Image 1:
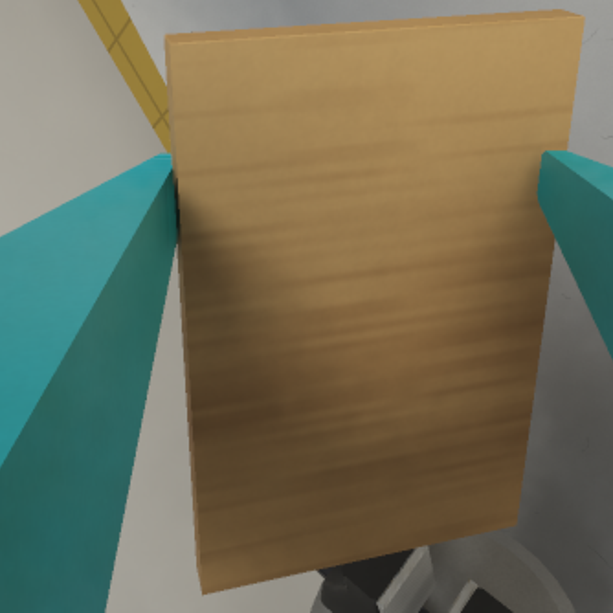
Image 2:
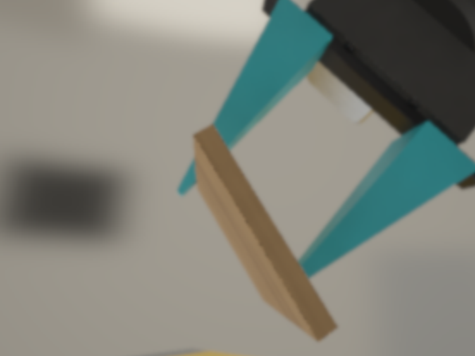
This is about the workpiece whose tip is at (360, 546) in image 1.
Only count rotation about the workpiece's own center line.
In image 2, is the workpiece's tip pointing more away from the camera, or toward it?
Toward
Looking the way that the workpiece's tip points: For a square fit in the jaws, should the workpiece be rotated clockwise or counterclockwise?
Clockwise
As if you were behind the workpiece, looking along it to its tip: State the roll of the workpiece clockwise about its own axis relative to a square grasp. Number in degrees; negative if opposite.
-15
